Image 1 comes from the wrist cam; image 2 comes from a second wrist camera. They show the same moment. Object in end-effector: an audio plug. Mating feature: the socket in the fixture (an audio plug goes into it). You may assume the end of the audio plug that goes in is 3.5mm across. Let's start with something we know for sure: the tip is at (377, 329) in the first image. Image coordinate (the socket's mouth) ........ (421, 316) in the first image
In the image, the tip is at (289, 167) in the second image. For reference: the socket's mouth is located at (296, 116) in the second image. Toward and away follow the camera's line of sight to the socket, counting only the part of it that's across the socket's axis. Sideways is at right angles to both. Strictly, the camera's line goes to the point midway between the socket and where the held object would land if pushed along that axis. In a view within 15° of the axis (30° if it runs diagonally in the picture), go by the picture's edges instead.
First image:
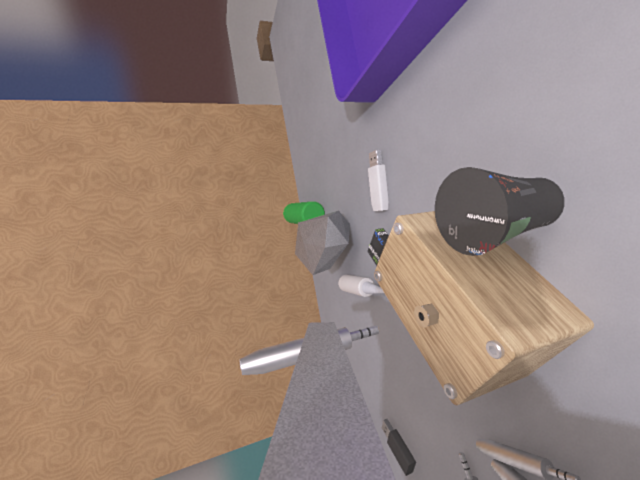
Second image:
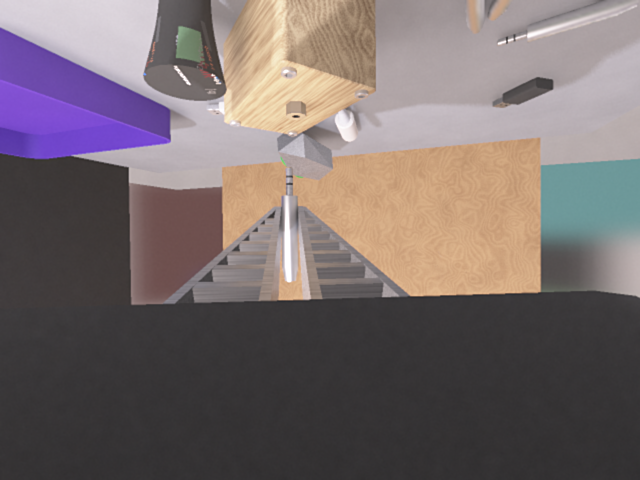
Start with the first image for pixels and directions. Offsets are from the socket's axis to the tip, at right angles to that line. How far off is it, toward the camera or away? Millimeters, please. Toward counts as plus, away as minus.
+7 mm
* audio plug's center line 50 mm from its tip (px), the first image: (255, 362)
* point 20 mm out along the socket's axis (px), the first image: (384, 326)
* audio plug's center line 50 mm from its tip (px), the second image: (290, 269)
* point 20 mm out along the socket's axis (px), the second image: (296, 156)
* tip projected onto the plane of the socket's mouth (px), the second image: (288, 112)
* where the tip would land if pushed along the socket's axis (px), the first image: (430, 315)
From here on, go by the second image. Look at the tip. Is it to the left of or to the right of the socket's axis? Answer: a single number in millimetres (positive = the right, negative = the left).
-4
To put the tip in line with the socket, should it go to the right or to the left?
right
